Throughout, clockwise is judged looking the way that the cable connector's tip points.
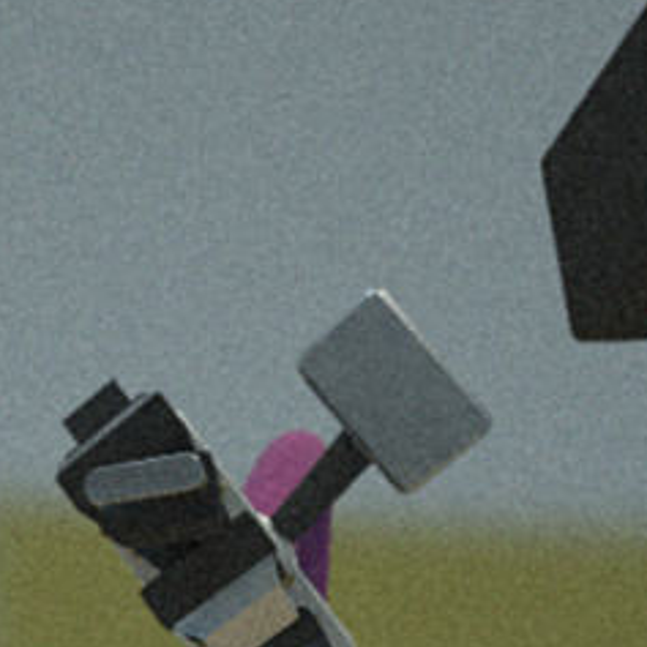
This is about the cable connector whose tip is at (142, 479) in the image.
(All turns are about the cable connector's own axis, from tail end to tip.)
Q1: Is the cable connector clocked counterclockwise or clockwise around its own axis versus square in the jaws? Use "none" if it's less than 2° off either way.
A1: Counterclockwise
